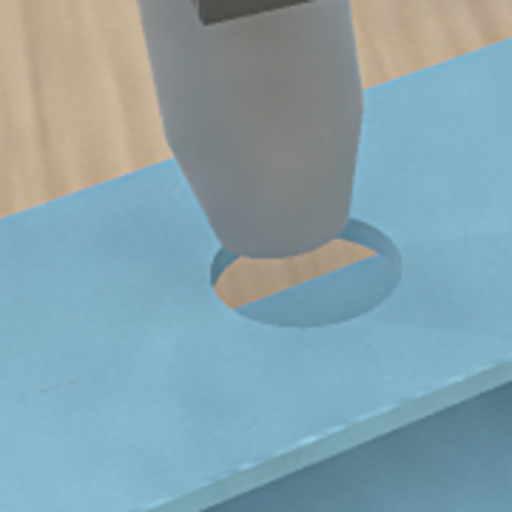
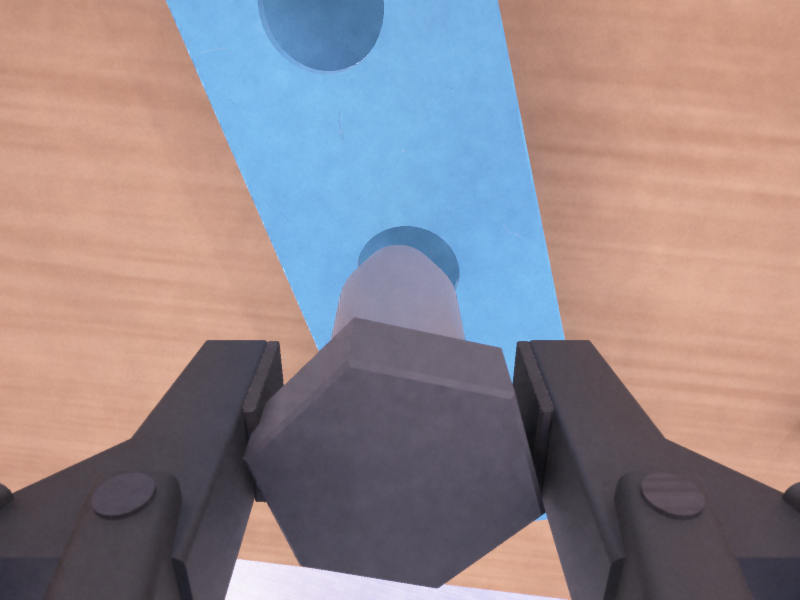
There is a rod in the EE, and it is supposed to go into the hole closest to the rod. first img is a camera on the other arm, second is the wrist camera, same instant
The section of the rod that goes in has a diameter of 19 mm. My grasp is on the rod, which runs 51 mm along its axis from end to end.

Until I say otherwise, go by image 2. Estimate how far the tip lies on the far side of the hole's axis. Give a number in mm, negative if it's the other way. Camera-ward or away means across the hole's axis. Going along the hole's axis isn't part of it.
-2.1

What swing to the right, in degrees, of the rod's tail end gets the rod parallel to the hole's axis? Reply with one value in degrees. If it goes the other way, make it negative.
-4

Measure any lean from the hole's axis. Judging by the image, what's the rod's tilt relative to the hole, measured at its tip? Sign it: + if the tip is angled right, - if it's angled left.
-4°

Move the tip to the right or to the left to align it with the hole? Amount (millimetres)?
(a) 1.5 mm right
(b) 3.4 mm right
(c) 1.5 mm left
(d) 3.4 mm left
a

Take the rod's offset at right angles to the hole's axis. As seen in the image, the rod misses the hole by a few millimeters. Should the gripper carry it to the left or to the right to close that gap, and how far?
To the right, 1.5 mm

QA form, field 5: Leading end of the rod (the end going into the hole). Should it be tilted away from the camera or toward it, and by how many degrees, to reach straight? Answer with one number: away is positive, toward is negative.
-5°

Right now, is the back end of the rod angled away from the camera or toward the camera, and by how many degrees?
Toward the camera, 5 degrees
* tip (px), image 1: (282,222)
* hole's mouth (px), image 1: (306,268)
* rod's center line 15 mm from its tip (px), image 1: (258,82)
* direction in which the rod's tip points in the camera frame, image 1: [0.12, 0.74, 0.66]
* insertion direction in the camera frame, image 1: [0.03, 0.70, 0.72]
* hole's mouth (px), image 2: (407,273)
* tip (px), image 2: (398,279)
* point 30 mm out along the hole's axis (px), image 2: (392,369)
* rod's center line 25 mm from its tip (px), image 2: (398,353)
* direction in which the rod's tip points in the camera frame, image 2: [0.00, -0.45, 0.89]
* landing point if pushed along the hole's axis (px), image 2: (401,262)
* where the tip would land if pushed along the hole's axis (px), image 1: (286,279)

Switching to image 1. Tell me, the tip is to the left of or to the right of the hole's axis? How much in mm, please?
2.0 mm left

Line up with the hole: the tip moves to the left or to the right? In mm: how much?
2.0 mm right

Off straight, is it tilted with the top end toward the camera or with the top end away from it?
Top away

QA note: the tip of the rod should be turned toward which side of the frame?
Left

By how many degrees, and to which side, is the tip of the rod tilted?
5° to the right
